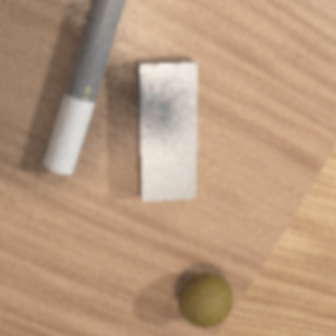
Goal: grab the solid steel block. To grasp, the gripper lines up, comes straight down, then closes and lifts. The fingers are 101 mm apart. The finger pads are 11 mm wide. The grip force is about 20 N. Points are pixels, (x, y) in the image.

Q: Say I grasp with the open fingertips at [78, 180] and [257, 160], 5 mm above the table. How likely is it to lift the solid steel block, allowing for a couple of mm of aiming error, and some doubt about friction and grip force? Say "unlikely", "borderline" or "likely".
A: likely
